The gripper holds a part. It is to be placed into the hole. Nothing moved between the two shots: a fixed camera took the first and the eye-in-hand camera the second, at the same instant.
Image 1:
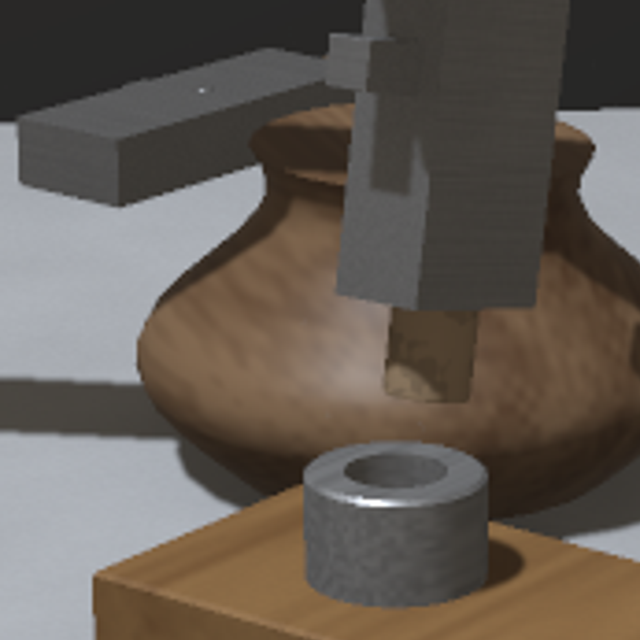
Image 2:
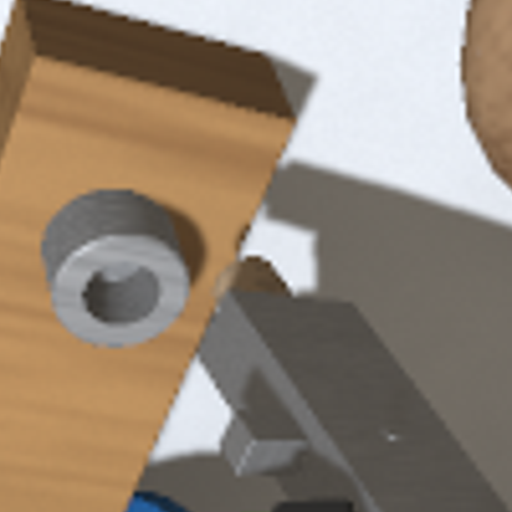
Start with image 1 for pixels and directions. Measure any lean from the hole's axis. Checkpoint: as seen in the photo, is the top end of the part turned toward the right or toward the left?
right

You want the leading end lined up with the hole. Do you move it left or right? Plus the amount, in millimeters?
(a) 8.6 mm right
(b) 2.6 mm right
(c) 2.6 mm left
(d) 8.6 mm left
c

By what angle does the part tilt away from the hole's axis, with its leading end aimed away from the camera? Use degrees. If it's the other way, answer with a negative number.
-11

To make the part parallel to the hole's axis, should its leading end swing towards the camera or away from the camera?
away

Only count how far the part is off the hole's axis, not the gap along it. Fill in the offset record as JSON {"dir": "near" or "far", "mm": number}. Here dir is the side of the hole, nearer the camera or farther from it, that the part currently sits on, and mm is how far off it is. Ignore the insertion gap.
{"dir": "far", "mm": 13.0}

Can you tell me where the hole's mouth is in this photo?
(395, 470)

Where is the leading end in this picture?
(426, 396)

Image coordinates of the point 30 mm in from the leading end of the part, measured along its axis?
(463, 51)

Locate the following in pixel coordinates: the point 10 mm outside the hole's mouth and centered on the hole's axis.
(395, 357)

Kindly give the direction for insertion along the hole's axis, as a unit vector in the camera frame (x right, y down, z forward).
[-0.05, 0.92, 0.38]

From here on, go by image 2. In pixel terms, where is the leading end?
(243, 283)

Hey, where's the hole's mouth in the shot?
(122, 294)

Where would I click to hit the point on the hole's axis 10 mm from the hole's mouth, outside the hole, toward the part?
(137, 349)

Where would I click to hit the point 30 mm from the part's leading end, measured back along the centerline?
(366, 458)

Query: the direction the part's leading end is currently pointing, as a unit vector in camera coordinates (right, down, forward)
[-0.46, -0.66, 0.59]

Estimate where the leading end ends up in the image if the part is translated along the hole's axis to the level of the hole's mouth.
(239, 271)

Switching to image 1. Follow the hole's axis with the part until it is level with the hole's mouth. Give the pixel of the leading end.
(426, 419)

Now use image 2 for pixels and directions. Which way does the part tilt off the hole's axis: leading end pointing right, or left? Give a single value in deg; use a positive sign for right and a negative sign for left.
-12

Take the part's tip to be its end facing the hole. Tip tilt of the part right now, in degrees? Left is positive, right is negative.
+12°
